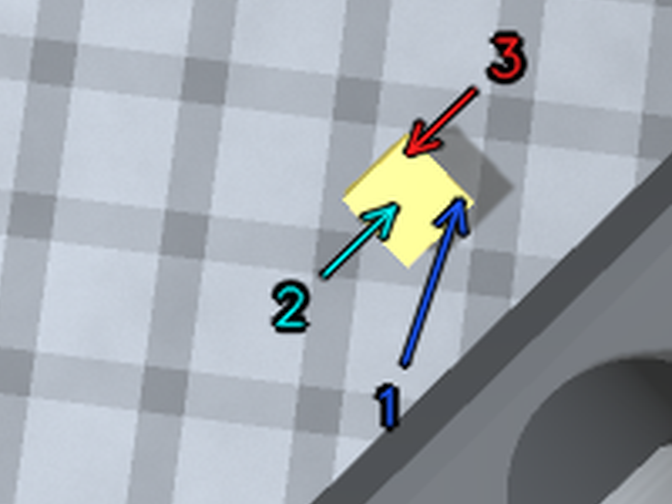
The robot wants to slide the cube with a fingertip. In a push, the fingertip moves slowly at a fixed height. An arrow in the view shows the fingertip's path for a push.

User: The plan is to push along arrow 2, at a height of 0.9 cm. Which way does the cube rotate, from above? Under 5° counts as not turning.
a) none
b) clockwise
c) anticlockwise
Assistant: a
